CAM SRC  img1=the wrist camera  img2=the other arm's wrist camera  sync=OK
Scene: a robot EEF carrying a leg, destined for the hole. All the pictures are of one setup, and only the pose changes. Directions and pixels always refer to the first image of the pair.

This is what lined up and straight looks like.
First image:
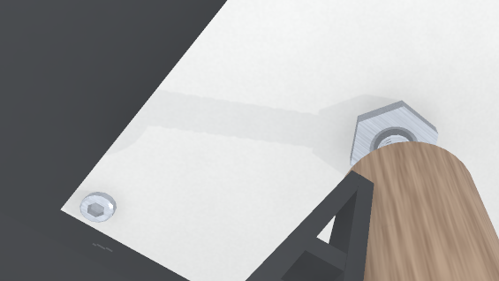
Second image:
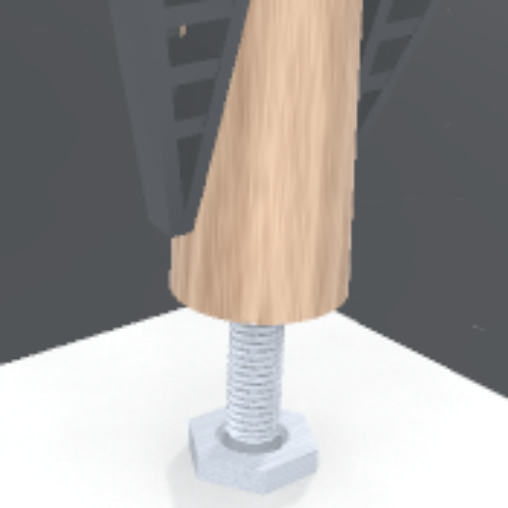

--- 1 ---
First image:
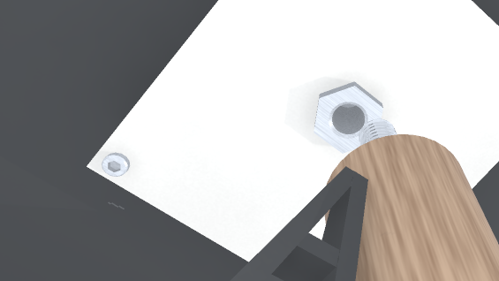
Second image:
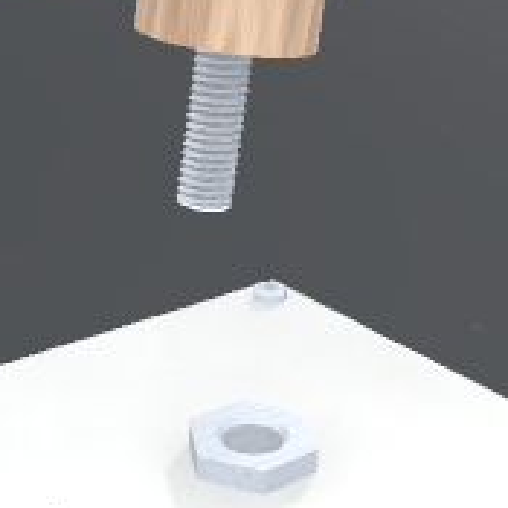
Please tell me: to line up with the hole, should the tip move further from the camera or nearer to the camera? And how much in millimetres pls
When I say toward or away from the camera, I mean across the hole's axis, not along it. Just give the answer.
further, 8.8 mm
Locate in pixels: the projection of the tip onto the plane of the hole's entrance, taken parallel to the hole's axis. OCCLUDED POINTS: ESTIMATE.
(369, 88)

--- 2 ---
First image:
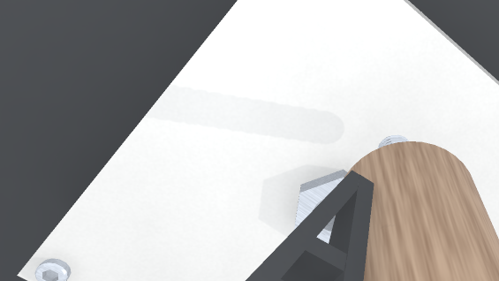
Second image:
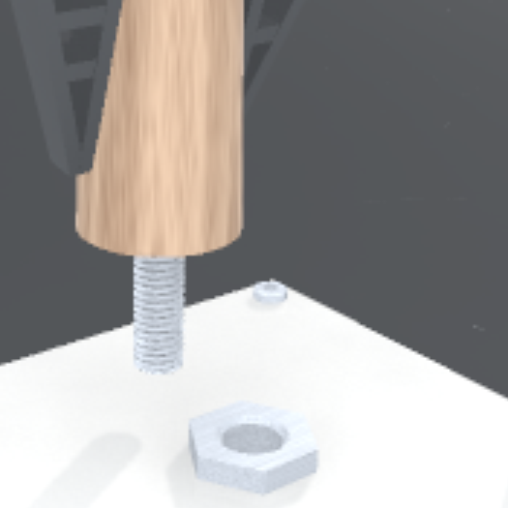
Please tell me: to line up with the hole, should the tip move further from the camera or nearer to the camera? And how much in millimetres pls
further, 16.3 mm
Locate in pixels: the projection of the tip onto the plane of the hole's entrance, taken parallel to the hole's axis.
(393, 145)

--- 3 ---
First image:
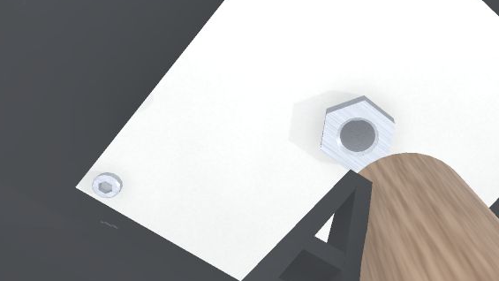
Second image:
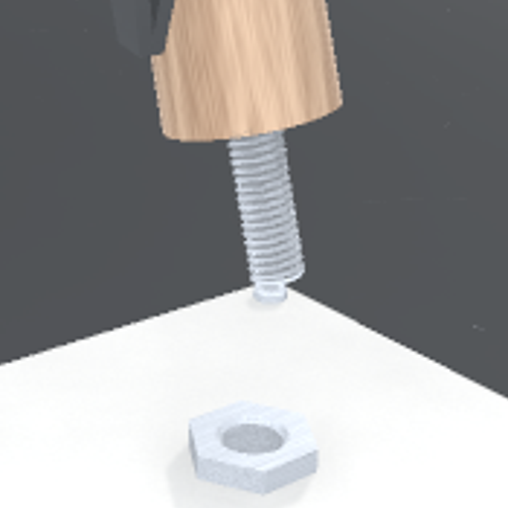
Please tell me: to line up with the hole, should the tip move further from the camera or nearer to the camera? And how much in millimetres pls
nearer, 2.4 mm
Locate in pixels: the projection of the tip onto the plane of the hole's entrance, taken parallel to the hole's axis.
(380, 143)

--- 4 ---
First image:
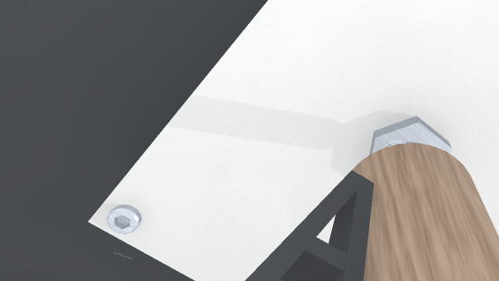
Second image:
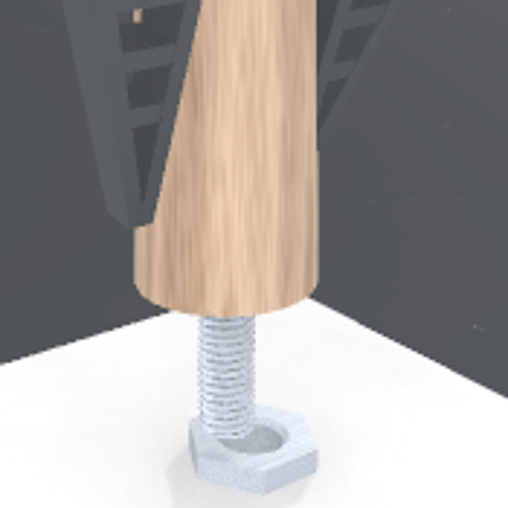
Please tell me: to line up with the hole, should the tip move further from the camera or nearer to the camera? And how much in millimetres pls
further, 3.9 mm
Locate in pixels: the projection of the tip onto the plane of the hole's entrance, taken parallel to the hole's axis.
(394, 151)

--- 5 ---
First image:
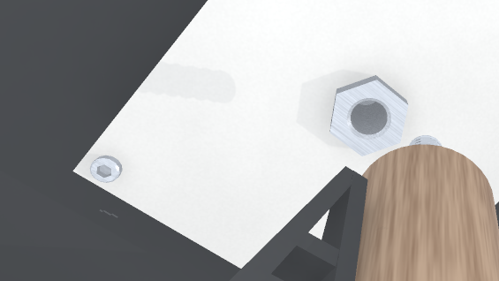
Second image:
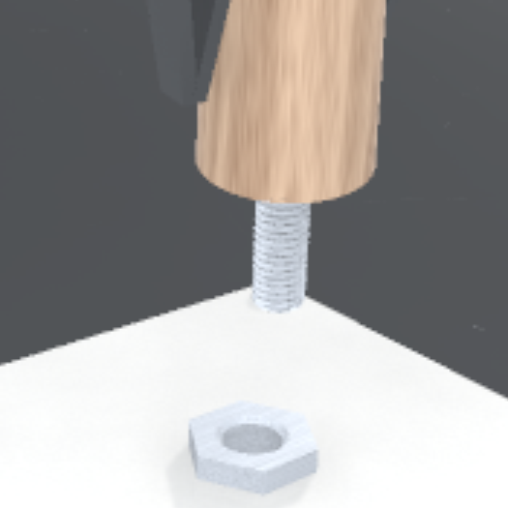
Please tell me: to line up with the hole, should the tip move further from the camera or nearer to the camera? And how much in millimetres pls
nearer, 3.9 mm
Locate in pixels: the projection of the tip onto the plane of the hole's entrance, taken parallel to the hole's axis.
(415, 123)
